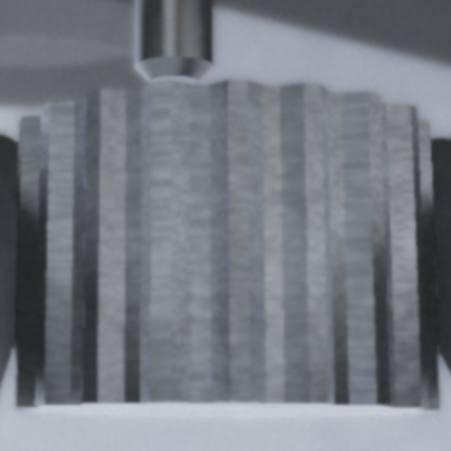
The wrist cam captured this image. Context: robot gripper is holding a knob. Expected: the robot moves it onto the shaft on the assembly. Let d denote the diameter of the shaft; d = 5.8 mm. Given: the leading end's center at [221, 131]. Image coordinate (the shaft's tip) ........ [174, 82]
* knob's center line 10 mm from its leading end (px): [222, 271]
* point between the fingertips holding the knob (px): [213, 212]
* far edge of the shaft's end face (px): [174, 88]
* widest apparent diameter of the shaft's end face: 49 px
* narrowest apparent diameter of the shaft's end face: 13 px
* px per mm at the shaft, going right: 13.9
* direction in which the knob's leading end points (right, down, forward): [0.01, -0.98, 0.21]
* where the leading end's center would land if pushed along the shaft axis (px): [221, 78]

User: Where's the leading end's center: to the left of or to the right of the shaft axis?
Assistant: right

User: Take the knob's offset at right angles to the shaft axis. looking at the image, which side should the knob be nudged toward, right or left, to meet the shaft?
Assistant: left

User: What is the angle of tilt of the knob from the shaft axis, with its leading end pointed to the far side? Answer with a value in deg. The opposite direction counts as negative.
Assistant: 0.0

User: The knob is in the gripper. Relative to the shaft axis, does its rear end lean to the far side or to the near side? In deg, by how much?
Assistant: 0.0°

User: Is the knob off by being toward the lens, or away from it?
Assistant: Toward the lens, 1.1 mm.

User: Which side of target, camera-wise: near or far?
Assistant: Near.
